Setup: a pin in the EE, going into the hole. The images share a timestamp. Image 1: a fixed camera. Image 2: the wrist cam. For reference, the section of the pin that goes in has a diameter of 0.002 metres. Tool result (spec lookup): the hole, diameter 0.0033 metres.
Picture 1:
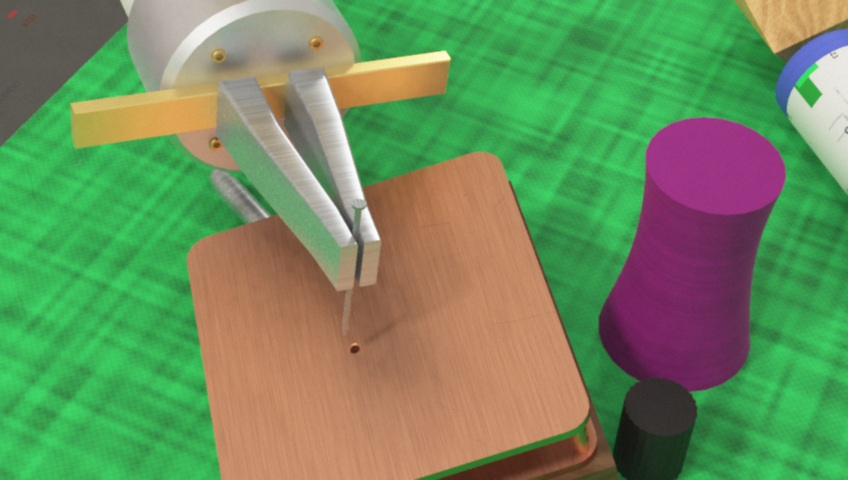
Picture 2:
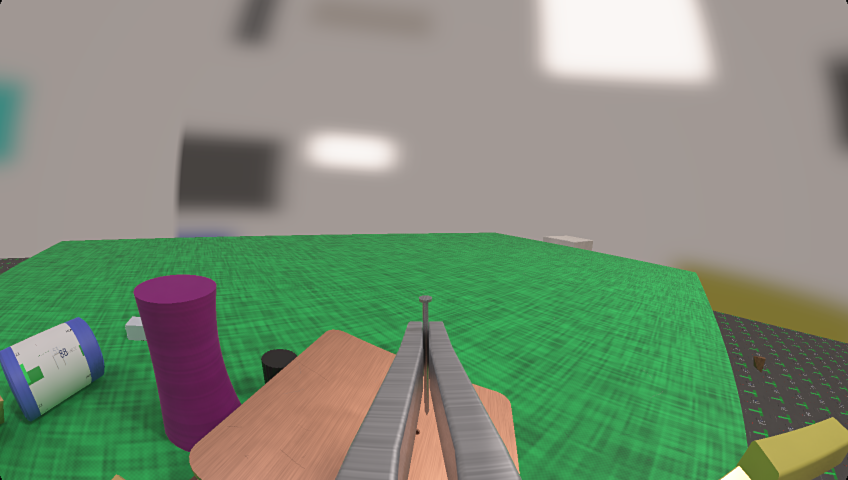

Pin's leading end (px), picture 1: [344, 336]
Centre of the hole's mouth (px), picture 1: [354, 348]
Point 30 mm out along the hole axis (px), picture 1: [330, 292]
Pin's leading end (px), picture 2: [426, 415]
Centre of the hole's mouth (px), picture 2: [415, 431]
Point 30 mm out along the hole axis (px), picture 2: [441, 382]
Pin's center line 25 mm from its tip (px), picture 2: [426, 369]
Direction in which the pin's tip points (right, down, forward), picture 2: [0.01, 0.98, 0.20]
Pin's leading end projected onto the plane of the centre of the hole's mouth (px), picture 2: [419, 429]
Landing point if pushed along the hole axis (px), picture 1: [351, 353]
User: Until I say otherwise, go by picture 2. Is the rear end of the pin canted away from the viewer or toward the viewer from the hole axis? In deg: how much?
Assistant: 8 degrees toward
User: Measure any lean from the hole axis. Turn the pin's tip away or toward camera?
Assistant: toward
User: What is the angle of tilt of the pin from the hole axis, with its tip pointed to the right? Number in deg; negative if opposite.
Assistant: 19
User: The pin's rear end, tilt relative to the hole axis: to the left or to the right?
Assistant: Left
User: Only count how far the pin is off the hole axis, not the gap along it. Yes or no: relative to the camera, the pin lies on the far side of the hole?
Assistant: Yes
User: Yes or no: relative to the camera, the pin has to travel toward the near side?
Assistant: Yes
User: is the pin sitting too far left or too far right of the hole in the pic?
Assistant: too far right
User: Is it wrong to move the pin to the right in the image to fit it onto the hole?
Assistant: Yes
